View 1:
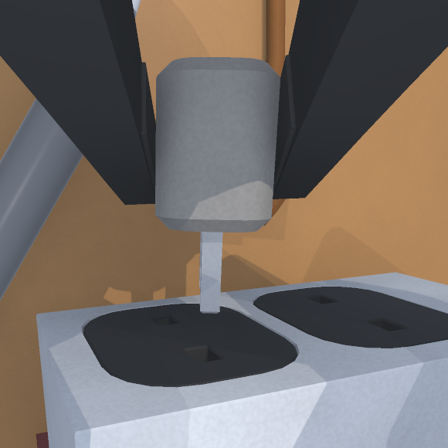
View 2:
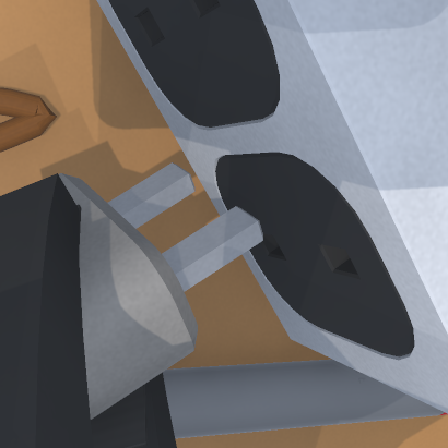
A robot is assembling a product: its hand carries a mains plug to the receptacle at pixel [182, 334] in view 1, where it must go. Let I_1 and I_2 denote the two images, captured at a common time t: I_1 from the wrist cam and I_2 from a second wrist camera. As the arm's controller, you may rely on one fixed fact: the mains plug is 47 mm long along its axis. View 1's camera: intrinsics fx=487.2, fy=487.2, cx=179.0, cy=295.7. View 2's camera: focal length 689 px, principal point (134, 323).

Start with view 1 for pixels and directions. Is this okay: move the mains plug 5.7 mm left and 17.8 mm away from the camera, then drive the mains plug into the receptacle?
Not yet. That move goes the wrong way. Tilt the mains plug's back end 2.2° left, pivoting on its tip. Roll it 22.4° counterclockwise, as seen from its back end. Move the mains plug 5.7 mm left and 17.8 mm towards the camera. Then push it straight in.
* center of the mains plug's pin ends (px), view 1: (208, 297)
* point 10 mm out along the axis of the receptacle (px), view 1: (181, 286)
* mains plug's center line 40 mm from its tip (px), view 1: (214, 115)
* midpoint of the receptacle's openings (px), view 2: (301, 252)
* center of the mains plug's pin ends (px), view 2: (216, 196)
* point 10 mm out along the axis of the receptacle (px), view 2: (251, 288)
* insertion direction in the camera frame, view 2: [0.81, -0.57, 0.10]
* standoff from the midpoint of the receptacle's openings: 3.0 mm
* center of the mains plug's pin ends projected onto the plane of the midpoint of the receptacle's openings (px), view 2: (230, 187)
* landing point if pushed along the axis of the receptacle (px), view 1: (208, 309)
